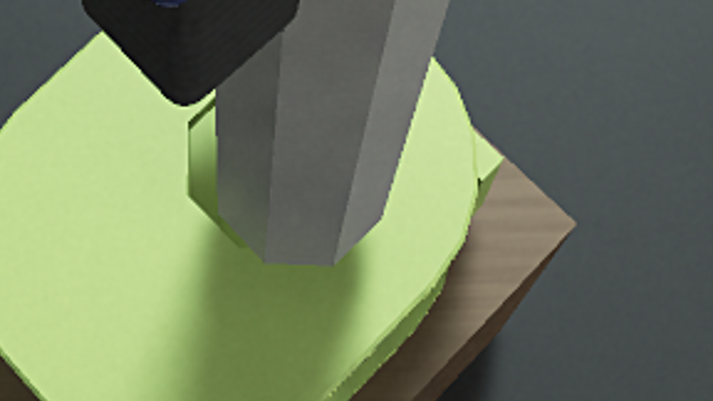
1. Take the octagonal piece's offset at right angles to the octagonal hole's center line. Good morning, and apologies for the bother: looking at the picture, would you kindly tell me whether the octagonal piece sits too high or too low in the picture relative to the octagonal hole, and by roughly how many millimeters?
Too low, by 3.8 mm
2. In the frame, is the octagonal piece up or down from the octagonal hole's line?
It's down from the line in the frame.
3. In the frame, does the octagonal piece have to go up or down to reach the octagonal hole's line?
It has to go up in the frame.
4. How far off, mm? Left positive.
-2.0 mm
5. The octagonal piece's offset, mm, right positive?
2.0 mm
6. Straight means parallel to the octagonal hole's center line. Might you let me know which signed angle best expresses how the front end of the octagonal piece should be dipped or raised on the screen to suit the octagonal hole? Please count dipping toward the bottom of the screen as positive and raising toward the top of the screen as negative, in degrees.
-2°
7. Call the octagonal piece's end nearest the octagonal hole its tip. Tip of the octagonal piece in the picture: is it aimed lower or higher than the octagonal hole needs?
lower
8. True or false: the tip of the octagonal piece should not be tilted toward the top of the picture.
False
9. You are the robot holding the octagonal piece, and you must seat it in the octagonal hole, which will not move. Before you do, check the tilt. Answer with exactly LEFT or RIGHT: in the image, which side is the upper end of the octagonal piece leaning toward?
RIGHT
